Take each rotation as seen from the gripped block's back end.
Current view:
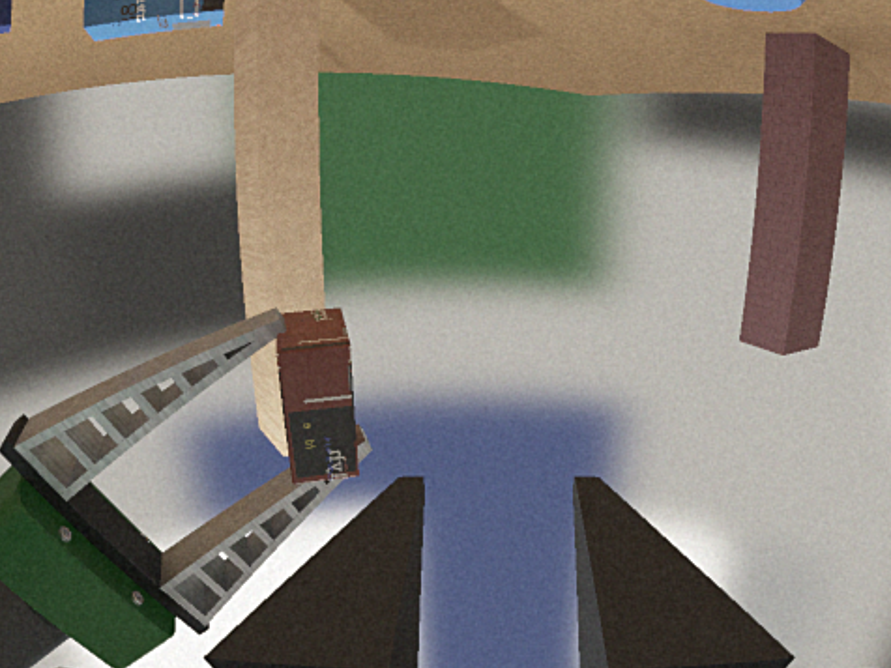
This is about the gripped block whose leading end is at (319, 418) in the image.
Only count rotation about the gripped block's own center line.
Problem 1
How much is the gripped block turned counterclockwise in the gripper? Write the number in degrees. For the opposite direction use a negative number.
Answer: 28
